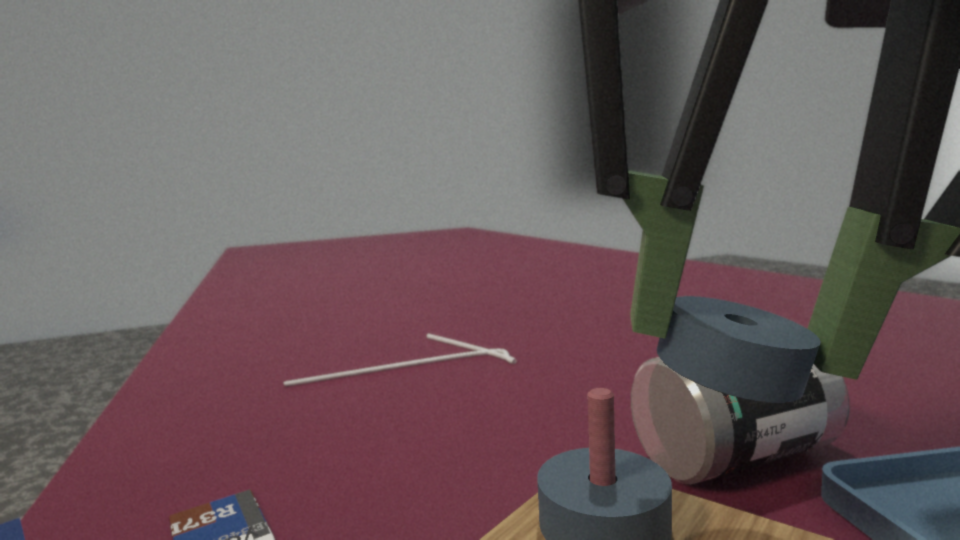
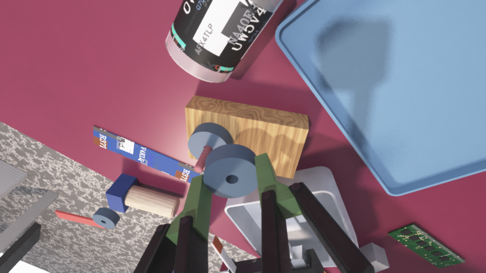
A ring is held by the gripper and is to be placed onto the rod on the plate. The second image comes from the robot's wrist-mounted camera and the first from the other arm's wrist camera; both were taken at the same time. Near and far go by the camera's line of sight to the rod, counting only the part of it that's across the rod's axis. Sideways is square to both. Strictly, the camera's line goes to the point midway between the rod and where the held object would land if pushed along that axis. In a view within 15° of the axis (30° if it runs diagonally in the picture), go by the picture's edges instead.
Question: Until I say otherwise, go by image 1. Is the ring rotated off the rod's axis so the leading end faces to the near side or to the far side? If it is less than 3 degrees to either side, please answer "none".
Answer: none

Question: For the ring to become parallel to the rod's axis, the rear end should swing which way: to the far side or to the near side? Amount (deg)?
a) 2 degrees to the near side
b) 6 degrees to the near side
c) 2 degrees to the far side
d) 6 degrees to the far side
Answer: c

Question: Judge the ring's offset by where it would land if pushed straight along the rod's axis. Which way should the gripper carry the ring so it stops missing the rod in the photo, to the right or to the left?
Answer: It should carry it to the left.

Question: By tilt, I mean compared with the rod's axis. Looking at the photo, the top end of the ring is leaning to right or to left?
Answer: right

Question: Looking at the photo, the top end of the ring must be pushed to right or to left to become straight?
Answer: left
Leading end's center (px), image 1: (726, 368)
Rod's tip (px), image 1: (600, 391)
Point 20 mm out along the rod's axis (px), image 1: (598, 319)
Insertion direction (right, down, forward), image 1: [0.06, 0.99, 0.15]
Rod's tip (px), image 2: (197, 170)
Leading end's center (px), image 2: (232, 164)
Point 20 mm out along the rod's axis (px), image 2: (187, 190)
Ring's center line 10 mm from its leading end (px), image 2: (232, 175)
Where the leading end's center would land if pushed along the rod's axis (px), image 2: (233, 159)
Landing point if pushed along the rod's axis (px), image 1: (726, 389)

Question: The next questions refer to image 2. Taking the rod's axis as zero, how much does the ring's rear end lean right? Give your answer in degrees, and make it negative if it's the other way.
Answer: 12

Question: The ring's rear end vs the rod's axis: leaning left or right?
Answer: Right
